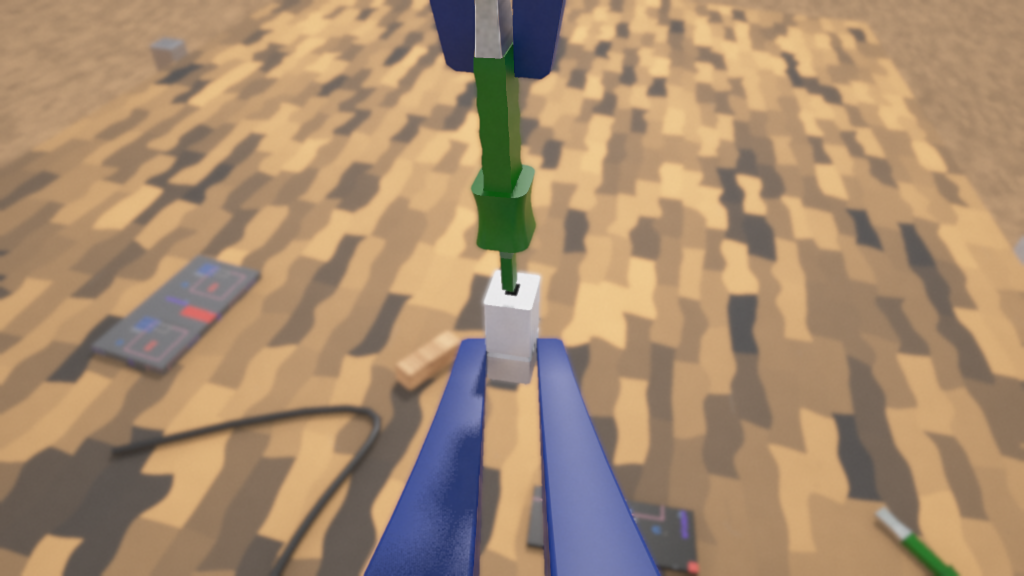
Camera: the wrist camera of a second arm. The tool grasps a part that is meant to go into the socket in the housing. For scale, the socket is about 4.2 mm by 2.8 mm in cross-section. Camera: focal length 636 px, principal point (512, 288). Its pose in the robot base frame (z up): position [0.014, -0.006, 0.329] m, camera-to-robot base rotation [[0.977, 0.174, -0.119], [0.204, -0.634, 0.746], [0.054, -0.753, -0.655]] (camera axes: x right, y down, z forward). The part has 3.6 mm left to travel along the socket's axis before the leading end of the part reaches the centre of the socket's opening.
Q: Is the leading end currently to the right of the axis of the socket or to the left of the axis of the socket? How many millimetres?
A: Left, 1 mm
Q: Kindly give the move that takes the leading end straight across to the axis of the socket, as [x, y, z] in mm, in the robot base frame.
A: [-0.1, 3.0, 0.0]
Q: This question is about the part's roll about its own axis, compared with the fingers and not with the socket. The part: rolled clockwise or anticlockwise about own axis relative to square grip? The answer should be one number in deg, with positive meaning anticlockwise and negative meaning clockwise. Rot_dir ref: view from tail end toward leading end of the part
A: 0
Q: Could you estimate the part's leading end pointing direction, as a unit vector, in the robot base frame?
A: [0.10, 0.00, -1.00]
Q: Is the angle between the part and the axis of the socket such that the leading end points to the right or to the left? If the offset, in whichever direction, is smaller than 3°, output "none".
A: none
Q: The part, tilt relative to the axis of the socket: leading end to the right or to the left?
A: Right
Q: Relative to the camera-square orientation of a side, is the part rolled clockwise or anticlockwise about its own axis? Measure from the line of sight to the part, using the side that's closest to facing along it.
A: Clockwise
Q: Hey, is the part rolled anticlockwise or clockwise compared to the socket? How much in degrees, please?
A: Clockwise, 1°
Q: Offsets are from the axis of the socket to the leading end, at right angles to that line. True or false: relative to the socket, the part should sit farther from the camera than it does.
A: True
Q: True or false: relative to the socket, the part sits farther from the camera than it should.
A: False
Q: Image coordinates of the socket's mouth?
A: (512, 289)
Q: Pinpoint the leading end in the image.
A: (509, 285)
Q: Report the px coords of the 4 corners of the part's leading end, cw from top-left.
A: (506, 278), (517, 279), (513, 292), (501, 290)
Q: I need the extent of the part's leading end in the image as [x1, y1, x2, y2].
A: [501, 278, 517, 292]
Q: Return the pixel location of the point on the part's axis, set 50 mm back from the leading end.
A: (494, 32)
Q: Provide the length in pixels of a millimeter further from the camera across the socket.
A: 3.1
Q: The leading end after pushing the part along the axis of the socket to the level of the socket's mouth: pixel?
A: (509, 298)
